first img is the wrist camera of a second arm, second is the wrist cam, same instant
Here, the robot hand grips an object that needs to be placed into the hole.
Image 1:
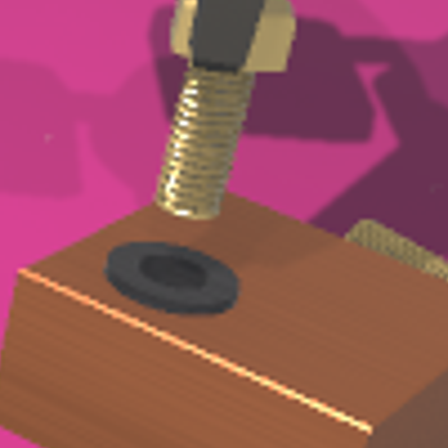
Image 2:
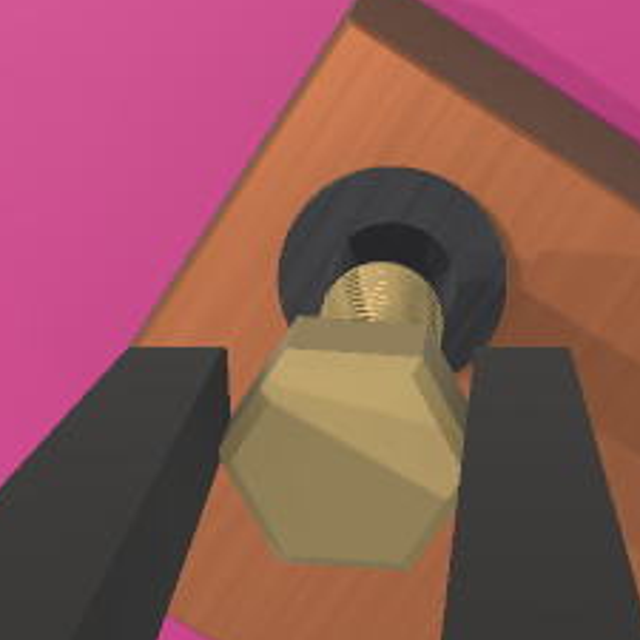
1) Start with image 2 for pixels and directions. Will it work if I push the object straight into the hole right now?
Not yet. Move the object 0.5 mm away from the camera. Then guide it straight in.
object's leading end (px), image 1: [187, 205]
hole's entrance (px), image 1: [173, 271]
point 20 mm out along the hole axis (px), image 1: [205, 148]
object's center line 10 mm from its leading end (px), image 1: [202, 142]
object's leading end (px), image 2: [382, 316]
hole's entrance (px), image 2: [392, 283]
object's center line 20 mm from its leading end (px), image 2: [362, 404]
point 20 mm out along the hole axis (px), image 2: [373, 361]
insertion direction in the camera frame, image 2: [0.00, -0.30, 0.95]
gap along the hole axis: 10.7 mm
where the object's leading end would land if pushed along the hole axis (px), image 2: [392, 277]
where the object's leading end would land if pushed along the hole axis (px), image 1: [170, 271]
